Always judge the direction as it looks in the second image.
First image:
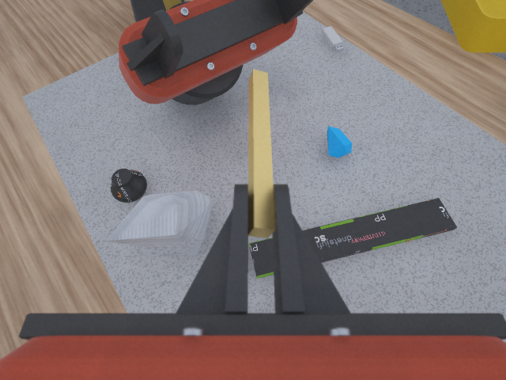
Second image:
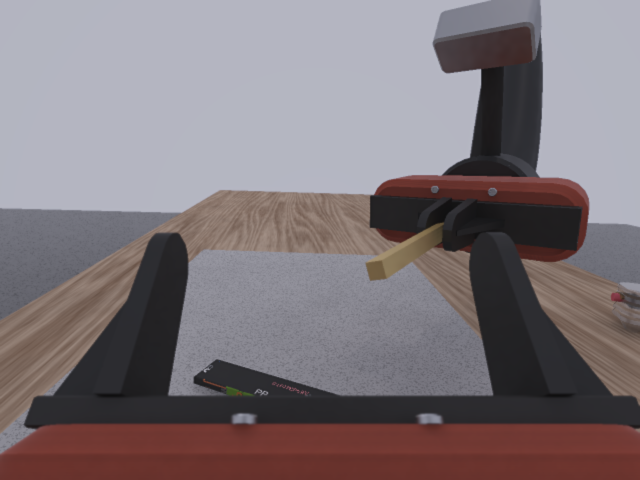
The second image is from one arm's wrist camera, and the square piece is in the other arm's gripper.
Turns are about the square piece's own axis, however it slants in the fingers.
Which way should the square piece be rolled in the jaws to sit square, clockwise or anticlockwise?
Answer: clockwise
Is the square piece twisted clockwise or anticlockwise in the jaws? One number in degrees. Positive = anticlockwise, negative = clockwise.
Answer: 17
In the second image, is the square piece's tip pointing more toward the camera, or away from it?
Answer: toward
